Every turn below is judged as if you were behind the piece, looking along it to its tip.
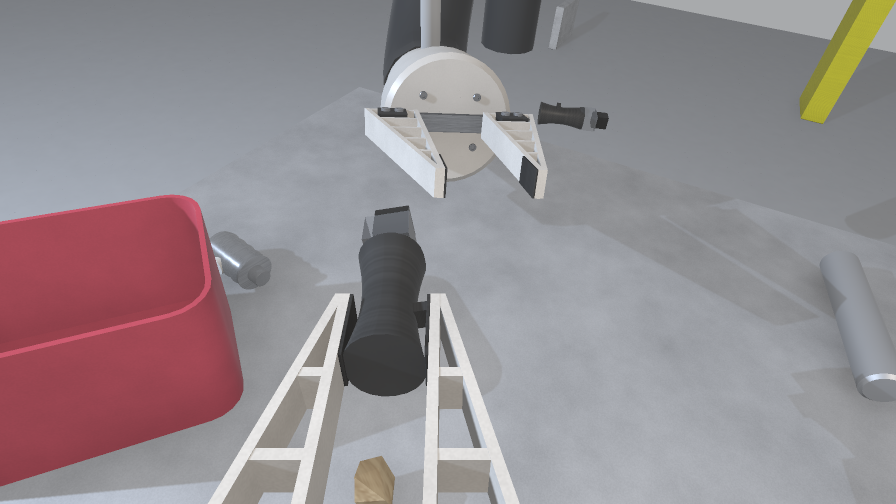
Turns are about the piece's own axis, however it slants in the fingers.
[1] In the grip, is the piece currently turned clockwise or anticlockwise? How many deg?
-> anticlockwise, 9 degrees
